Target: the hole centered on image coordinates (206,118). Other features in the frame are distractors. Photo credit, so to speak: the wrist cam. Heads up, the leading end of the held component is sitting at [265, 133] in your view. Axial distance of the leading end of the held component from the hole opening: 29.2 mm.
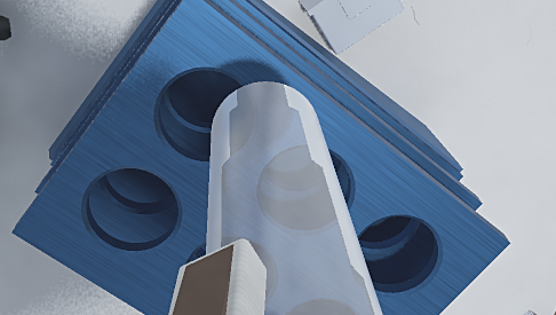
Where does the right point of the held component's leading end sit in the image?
[313, 132]
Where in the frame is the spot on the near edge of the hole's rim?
[205, 71]
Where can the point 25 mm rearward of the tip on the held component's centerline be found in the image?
[271, 175]
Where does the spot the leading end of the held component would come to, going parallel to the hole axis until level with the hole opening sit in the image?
[261, 96]
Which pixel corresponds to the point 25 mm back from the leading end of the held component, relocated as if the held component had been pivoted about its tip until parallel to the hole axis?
[270, 174]
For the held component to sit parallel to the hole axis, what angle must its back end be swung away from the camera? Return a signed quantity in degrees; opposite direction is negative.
-1
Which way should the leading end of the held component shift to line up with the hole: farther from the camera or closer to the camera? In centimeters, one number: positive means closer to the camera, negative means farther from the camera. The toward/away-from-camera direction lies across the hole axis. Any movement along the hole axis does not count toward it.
-0.6
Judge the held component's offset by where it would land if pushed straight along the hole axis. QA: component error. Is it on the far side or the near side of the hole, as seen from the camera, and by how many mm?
Near side, 6 mm
